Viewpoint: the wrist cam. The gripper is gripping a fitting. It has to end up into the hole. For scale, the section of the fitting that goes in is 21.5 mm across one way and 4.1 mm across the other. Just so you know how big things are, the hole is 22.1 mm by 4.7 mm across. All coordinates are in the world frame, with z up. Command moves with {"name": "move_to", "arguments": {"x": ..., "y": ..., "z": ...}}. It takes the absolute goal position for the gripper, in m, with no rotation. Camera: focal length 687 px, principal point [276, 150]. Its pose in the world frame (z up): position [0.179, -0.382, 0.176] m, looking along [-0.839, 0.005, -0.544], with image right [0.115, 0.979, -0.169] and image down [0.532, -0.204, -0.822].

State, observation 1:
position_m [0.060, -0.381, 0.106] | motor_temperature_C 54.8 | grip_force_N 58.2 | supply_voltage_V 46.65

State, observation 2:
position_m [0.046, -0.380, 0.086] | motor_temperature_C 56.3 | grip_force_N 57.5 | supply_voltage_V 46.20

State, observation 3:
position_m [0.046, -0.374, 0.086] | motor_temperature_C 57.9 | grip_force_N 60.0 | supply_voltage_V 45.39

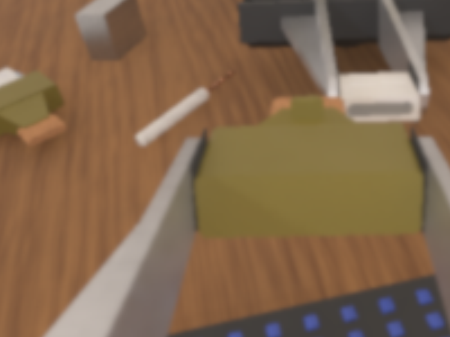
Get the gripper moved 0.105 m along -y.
{"name": "move_to", "arguments": {"x": 0.046, "y": -0.479, "z": 0.086}}
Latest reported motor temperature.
57.9 C
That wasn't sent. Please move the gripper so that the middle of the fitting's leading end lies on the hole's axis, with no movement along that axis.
{"name": "move_to", "arguments": {"x": 0.051, "y": -0.352, "z": 0.073}}
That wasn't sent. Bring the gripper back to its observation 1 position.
{"name": "move_to", "arguments": {"x": 0.060, "y": -0.381, "z": 0.106}}
